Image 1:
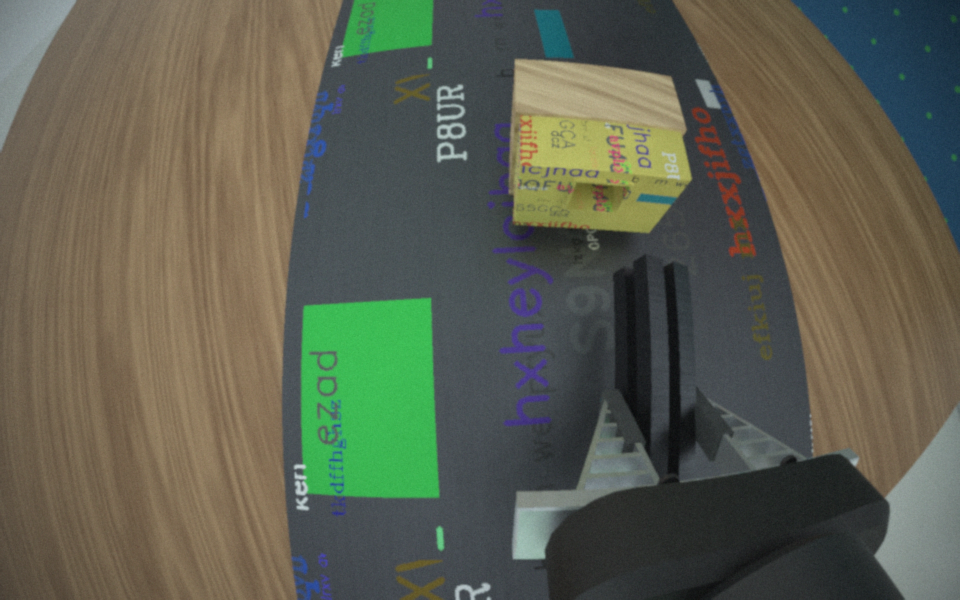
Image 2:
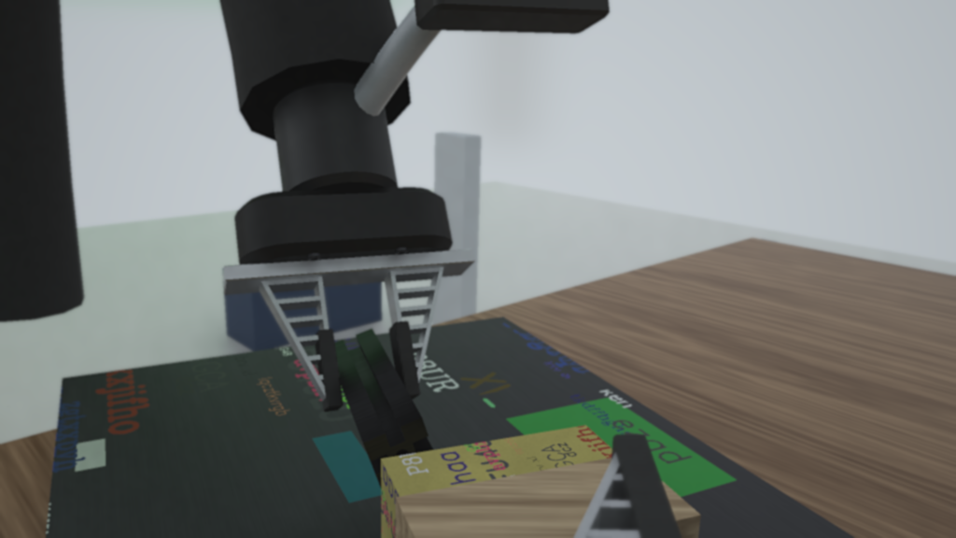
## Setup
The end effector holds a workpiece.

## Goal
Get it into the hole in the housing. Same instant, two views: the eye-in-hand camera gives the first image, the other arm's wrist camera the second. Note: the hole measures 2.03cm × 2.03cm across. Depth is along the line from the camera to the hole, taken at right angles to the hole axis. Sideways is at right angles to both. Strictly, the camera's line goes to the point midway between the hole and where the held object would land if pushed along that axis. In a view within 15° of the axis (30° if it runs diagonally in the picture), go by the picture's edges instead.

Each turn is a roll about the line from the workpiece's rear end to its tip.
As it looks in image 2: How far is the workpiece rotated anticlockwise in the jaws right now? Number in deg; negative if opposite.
18
